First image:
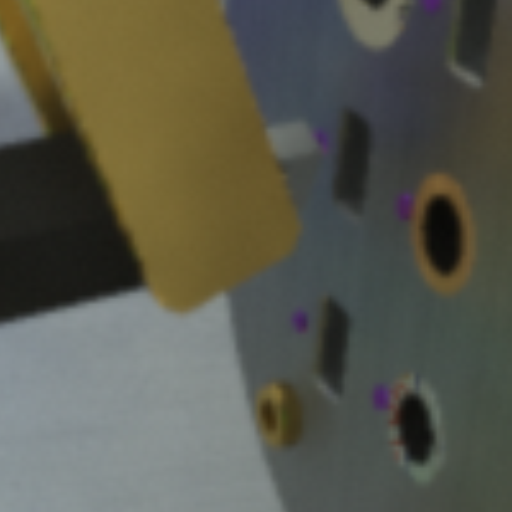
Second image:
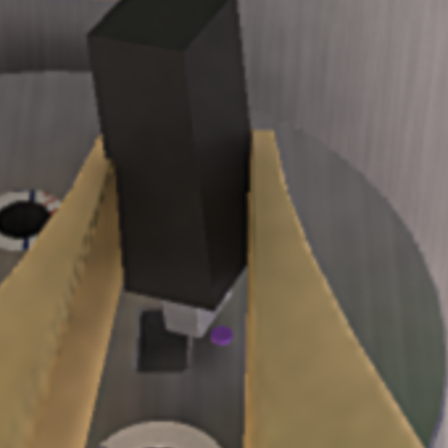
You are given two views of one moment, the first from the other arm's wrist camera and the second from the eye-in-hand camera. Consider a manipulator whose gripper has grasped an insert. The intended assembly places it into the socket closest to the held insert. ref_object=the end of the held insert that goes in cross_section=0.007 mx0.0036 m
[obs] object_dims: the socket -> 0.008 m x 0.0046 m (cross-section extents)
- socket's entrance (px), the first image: [351, 165]
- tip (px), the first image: [305, 164]
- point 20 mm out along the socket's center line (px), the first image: [122, 188]
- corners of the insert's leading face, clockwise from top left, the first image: [304, 119], [325, 150], [306, 209], [286, 178]
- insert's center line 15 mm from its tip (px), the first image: [141, 203]
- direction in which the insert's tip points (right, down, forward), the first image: [0.91, -0.25, 0.34]
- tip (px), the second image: [199, 311]
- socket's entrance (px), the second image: [163, 337]
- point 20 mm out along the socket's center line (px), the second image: [152, 177]
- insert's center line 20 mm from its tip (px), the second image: [177, 135]
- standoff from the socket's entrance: 2 mm
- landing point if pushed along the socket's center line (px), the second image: [200, 329]
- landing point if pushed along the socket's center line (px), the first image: [330, 162]
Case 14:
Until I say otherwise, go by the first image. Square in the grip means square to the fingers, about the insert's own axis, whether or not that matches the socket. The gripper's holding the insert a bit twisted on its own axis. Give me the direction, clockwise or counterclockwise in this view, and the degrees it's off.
Clockwise, 25°
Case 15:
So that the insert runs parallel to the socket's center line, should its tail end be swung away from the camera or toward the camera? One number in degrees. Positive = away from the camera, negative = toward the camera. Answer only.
1
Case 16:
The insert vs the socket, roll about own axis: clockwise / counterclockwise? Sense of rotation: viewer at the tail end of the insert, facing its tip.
clockwise
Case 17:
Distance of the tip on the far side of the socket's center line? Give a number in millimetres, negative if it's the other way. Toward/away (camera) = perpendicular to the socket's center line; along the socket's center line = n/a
4
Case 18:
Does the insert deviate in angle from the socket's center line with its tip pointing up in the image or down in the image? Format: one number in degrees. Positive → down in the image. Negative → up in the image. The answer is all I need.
-7
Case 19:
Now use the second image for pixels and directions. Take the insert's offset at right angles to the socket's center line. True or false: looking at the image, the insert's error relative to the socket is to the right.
True
